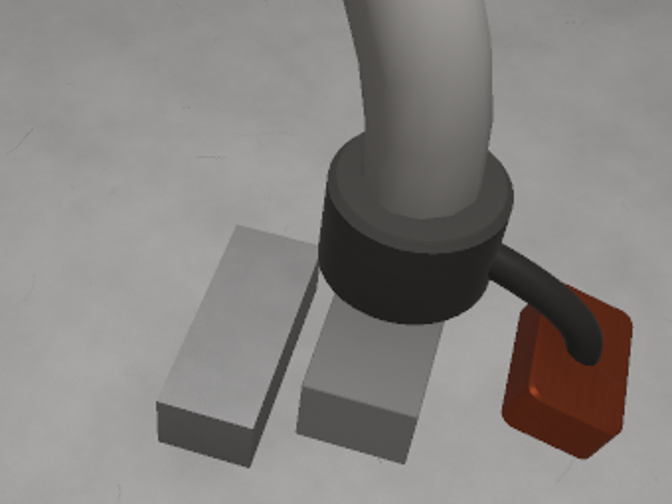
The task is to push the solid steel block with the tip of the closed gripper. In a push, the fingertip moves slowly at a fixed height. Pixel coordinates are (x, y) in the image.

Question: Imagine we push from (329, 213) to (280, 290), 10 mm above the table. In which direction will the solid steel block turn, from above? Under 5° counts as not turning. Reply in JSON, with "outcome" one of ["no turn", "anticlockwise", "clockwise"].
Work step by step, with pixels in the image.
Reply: In the image, it goes mostly down.
The center of mass is at (242, 340). Projected to the push's height, it's at (242, 349).
The push's line passes through the center of mass.
Pushing down, through the center of mass, slides it with almost no turn.
Answer: {"outcome": "no turn"}
